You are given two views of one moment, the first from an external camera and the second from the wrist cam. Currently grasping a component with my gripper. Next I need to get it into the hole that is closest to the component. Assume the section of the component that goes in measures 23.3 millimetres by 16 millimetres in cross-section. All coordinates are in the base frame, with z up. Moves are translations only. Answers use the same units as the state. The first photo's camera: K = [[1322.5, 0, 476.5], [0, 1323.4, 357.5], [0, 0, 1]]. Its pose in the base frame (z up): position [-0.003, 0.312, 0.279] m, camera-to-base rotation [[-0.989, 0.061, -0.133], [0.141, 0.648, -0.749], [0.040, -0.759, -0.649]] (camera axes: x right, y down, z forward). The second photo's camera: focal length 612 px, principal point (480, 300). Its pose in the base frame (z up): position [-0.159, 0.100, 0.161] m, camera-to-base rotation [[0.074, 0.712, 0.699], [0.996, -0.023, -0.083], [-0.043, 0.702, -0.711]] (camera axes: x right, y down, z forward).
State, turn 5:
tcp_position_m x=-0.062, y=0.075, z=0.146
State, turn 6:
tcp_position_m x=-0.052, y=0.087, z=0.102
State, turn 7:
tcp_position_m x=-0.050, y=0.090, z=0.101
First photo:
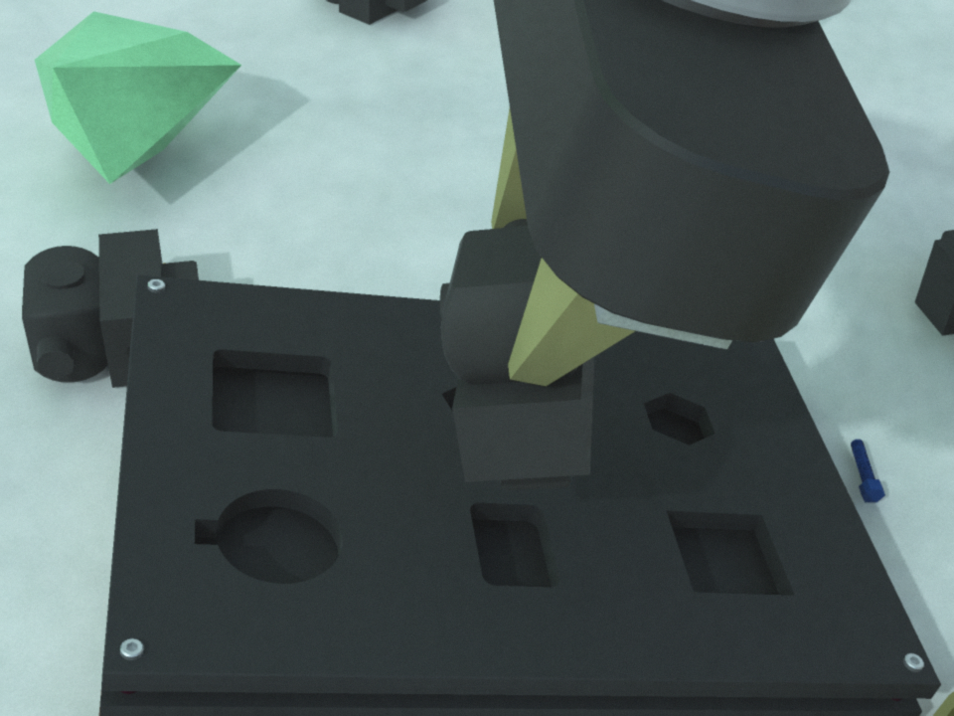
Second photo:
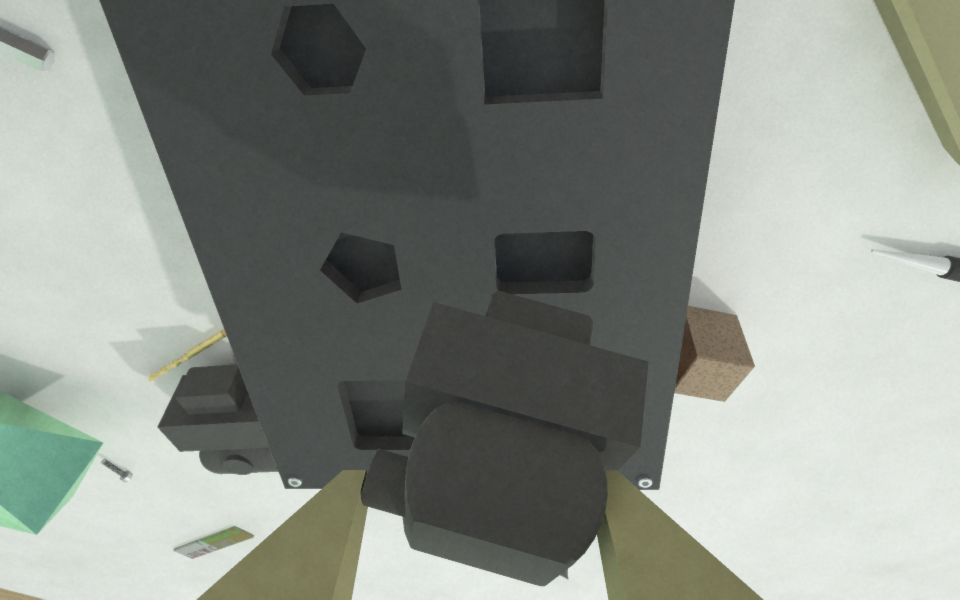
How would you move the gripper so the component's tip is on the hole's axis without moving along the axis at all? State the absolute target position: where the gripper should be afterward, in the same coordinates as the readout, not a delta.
x=-0.050, y=0.092, z=0.101

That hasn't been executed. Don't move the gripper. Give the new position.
x=-0.050, y=0.090, z=0.101

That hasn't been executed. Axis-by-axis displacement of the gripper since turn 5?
x=0.012, y=0.015, z=-0.045
